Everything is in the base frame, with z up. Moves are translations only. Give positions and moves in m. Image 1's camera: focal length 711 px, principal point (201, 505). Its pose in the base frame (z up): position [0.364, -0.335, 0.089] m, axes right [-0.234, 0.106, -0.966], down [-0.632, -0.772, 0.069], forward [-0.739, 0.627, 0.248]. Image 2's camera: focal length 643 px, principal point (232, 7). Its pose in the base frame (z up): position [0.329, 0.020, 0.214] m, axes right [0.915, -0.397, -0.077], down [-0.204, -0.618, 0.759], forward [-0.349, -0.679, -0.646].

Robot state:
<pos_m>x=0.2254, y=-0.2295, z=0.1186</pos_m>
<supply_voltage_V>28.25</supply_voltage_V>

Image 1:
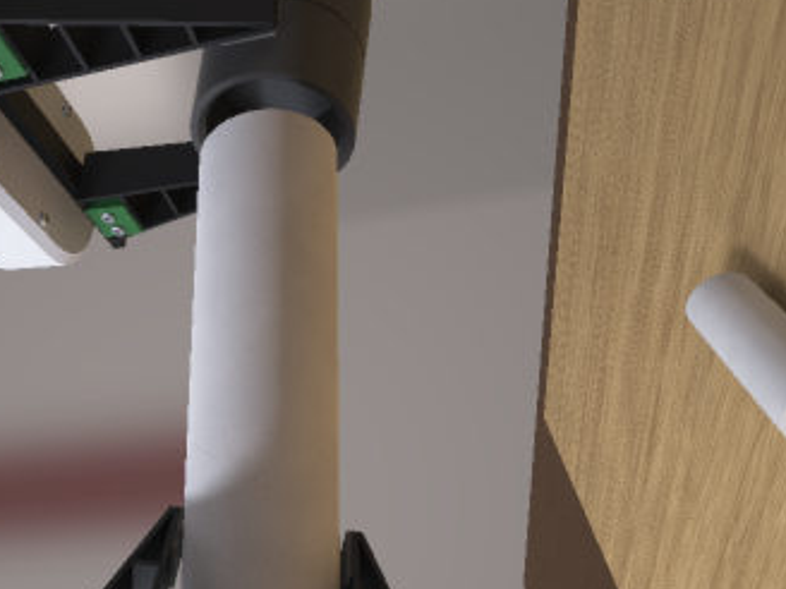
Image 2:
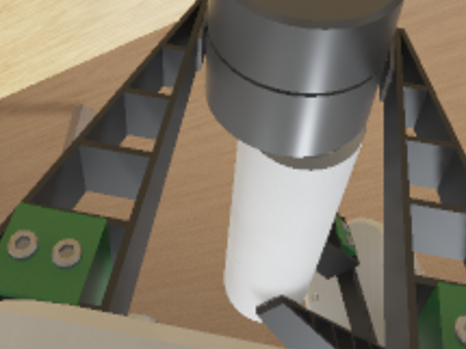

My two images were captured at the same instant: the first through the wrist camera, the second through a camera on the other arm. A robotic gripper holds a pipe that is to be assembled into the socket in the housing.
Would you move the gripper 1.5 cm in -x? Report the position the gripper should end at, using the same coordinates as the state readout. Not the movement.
x=0.2104, y=-0.2295, z=0.1186
